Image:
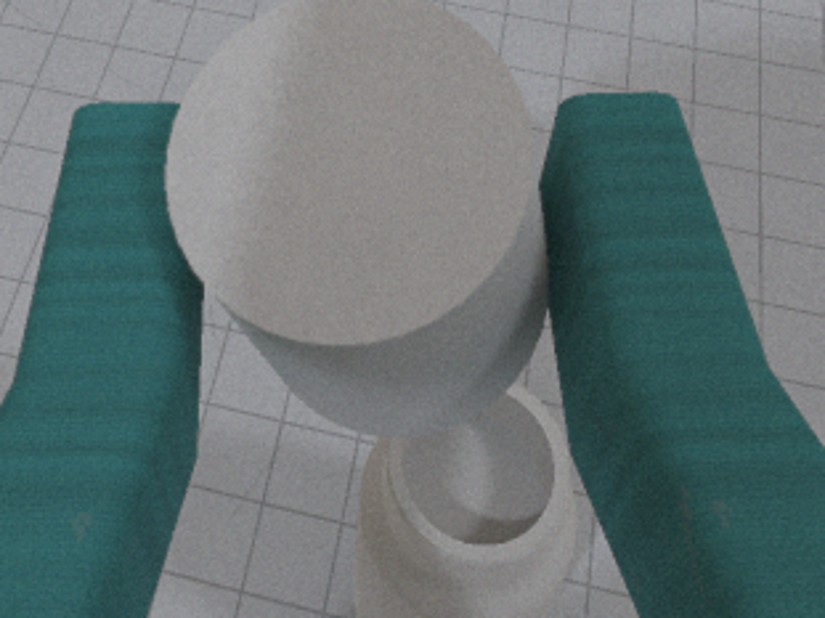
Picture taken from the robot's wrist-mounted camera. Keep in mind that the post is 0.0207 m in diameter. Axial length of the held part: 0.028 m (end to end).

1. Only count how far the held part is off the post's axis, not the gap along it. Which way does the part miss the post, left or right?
left
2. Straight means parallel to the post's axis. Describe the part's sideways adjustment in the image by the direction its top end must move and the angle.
Right, 8°
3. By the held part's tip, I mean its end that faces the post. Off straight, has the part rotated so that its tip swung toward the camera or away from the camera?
Away from the camera
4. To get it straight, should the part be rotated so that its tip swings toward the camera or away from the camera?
Toward the camera
